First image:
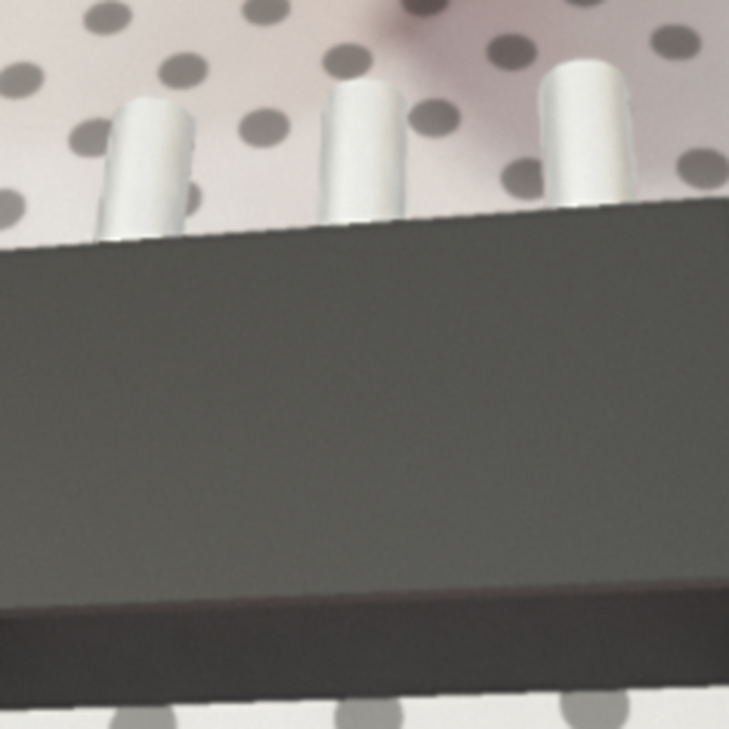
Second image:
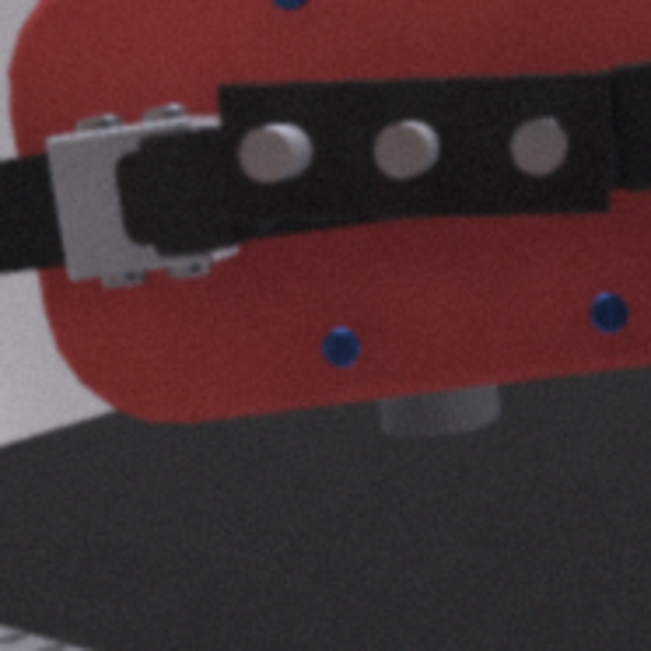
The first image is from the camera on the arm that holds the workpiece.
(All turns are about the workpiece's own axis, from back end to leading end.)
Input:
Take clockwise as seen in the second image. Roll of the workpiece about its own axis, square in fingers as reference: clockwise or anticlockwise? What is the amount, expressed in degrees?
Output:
7° clockwise

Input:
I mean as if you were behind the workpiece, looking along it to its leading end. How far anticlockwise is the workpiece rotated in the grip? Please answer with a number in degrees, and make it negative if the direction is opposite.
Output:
7
